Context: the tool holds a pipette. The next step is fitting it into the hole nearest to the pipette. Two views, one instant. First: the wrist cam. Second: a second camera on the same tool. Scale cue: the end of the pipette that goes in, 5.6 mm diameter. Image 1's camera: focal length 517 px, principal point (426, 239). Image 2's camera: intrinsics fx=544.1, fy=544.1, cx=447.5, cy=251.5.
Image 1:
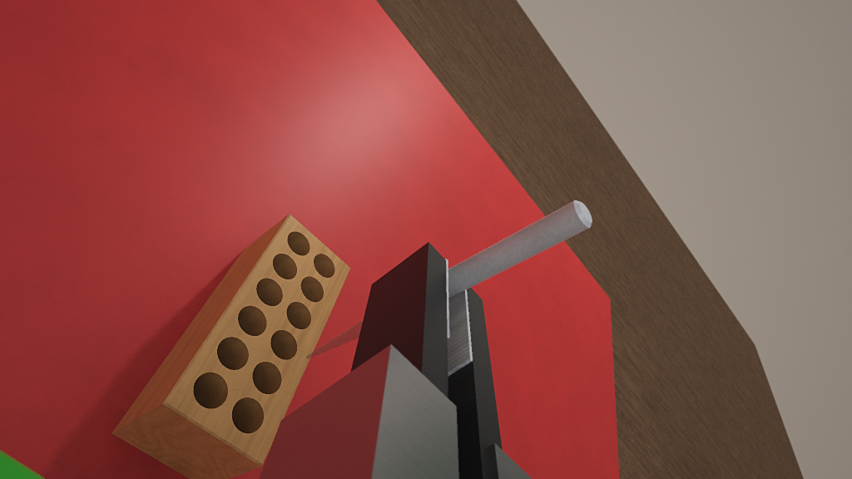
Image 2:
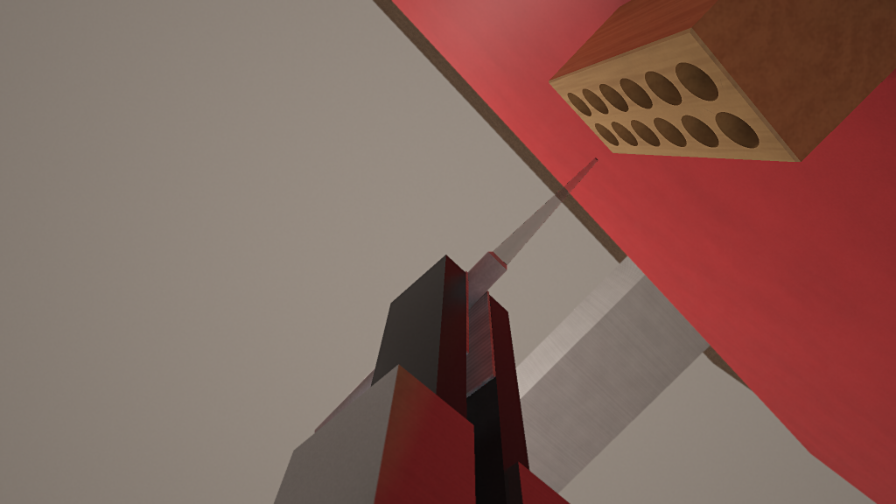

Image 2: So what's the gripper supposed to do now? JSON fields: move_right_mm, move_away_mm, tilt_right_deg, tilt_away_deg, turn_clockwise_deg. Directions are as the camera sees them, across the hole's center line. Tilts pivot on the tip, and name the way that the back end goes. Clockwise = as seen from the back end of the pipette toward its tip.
{"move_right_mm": -0.5, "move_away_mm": 0.6, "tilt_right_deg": 0, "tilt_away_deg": 0, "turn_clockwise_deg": 0}
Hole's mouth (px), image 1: (267, 377)
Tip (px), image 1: (307, 357)
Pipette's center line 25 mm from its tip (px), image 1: (352, 333)
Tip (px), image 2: (596, 159)
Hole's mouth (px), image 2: (662, 88)
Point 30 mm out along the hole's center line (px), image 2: (585, 167)
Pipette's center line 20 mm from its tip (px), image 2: (545, 211)
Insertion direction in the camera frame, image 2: [0.69, -0.72, -0.07]
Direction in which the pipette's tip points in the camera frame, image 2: [0.69, -0.72, -0.07]
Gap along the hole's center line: 26.4 mm
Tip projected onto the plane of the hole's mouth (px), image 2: (664, 89)
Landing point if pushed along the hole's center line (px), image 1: (265, 378)
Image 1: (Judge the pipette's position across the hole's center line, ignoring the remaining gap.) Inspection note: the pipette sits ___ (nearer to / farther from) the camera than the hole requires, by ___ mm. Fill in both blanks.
Nearer to, 0.8 mm
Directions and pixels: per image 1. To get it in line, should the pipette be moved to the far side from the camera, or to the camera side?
To the far side from the camera, 0.8 mm.
